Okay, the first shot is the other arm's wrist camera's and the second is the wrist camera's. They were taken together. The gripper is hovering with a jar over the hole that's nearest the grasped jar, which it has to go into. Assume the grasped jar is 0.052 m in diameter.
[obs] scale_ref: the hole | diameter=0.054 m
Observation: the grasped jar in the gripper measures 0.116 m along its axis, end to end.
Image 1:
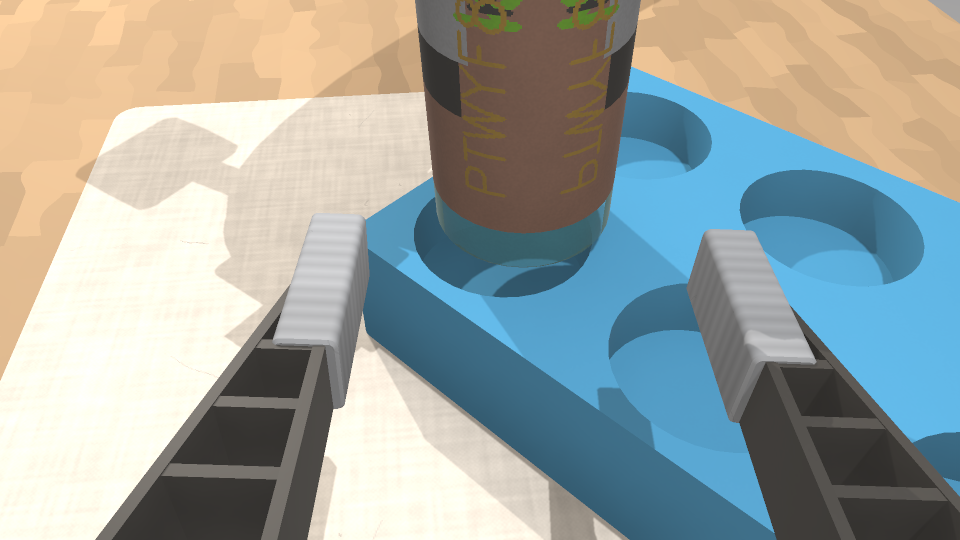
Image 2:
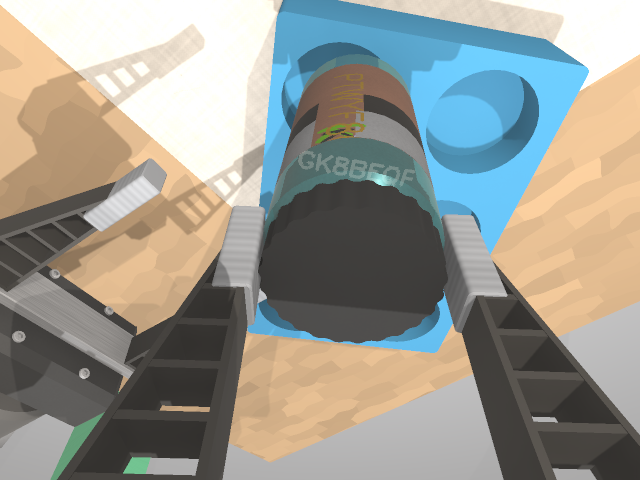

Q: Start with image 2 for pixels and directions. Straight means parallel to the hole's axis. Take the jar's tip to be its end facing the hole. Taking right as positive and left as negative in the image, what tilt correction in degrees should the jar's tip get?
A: -4°
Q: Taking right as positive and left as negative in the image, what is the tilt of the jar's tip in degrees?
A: 4°
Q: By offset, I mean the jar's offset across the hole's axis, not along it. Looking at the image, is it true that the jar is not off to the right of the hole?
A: No
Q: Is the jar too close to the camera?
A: No.
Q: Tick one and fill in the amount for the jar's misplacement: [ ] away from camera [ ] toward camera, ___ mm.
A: Away from camera, 3.1 mm
